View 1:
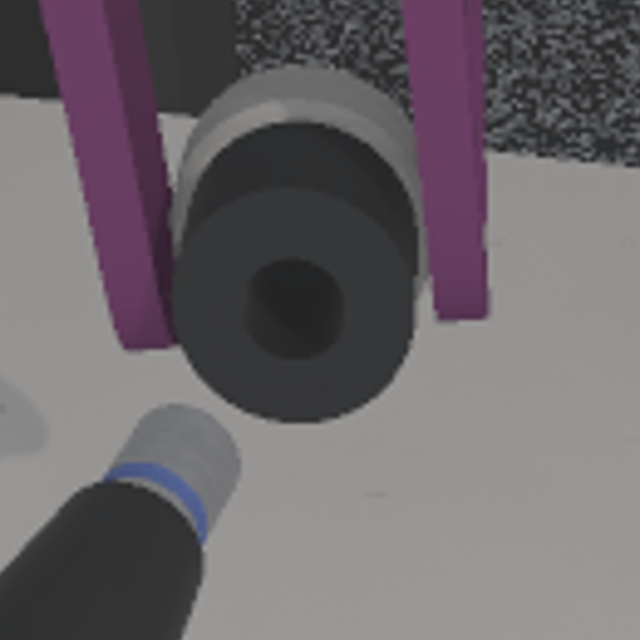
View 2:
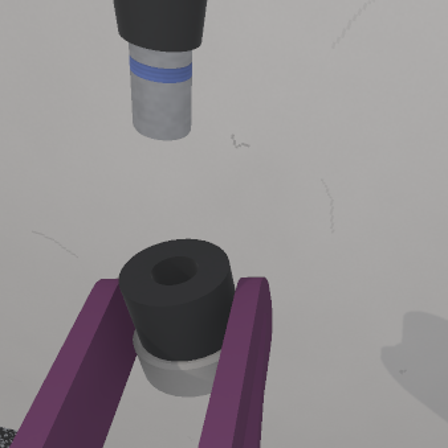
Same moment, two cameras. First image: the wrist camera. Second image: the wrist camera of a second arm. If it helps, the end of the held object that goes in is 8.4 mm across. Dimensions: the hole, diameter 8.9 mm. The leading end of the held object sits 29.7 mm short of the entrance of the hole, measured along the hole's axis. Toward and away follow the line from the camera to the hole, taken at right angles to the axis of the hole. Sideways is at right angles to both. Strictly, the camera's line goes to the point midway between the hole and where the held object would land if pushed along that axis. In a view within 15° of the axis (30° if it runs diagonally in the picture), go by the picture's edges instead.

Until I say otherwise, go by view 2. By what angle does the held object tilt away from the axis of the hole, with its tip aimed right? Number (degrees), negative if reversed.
-12.2
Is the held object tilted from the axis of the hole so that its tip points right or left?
Left
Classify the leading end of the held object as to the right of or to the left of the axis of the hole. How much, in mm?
4 mm right
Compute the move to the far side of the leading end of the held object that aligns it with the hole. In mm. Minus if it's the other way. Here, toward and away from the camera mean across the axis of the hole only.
+5
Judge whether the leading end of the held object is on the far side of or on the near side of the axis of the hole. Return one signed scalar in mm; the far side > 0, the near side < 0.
-5
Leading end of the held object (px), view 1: [187, 454]
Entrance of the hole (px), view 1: [293, 310]
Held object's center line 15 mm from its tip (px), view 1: [122, 563]
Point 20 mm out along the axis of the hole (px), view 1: [279, 423]
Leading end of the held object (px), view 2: [162, 127]
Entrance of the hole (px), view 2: [174, 270]
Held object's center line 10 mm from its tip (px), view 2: [161, 60]
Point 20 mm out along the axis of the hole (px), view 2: [146, 175]
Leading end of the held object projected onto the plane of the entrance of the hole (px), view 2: [201, 280]
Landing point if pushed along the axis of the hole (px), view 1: [219, 280]
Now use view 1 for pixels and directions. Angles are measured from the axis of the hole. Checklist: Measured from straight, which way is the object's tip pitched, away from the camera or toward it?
The tip is pitched 4.5° toward the camera.
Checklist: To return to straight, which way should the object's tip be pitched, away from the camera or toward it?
The tip should be pitched 4.5° away from the camera.
